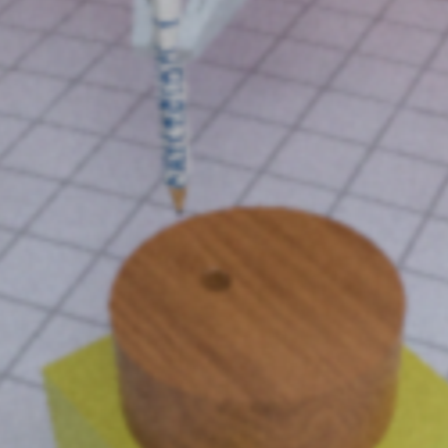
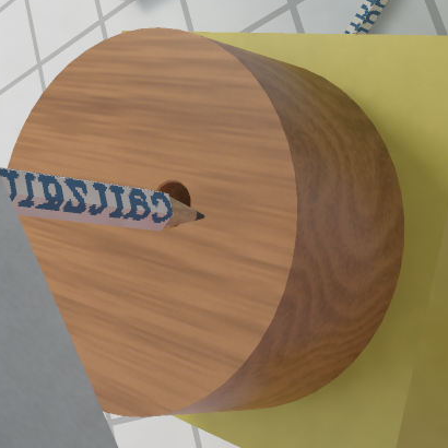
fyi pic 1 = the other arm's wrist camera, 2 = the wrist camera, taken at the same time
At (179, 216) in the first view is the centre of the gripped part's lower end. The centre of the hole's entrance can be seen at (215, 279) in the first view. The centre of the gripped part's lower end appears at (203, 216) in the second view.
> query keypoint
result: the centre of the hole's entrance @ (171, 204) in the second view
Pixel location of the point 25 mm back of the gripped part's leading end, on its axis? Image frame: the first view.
(174, 140)
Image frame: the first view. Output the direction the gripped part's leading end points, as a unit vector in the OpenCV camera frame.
[0.01, 0.62, 0.79]
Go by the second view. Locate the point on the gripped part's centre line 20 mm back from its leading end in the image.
(120, 205)
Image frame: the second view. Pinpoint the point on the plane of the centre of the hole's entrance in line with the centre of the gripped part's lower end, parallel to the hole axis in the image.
(243, 221)
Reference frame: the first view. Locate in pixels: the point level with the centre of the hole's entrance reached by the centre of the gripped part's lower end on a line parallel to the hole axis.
(181, 248)
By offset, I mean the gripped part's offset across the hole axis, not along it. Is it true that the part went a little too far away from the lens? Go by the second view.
No
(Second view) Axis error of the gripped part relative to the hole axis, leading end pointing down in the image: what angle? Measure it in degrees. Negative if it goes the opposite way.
0
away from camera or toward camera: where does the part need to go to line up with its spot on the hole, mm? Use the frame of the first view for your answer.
toward camera, 14.1 mm
